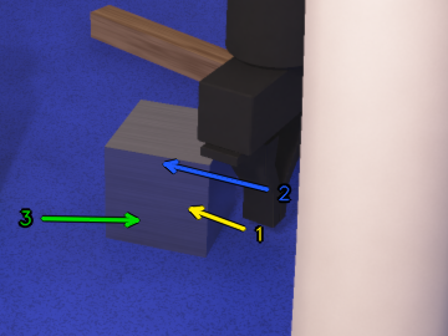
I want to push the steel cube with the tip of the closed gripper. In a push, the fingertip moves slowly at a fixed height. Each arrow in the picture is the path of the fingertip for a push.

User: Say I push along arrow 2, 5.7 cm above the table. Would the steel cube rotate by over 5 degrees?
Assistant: Yes.
